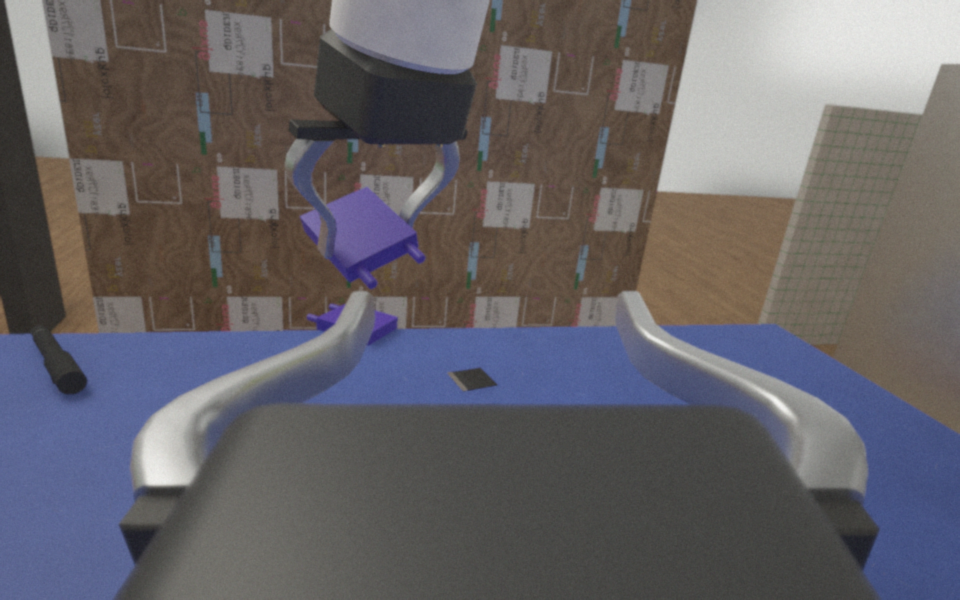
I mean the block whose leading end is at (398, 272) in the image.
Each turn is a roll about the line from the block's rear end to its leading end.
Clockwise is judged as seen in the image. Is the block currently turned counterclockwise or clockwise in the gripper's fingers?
counterclockwise
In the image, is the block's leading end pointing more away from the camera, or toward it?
toward
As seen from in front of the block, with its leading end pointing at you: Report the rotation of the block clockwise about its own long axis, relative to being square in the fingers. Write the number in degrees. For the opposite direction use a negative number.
-22.1
